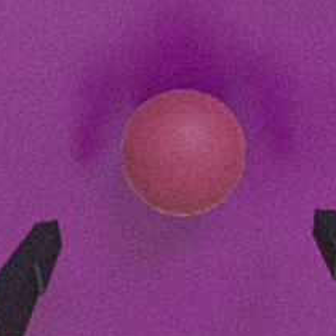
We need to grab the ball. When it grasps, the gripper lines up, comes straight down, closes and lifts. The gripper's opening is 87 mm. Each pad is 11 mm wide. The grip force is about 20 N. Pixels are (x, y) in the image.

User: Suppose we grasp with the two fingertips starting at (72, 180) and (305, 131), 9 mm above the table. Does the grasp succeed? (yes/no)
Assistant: yes
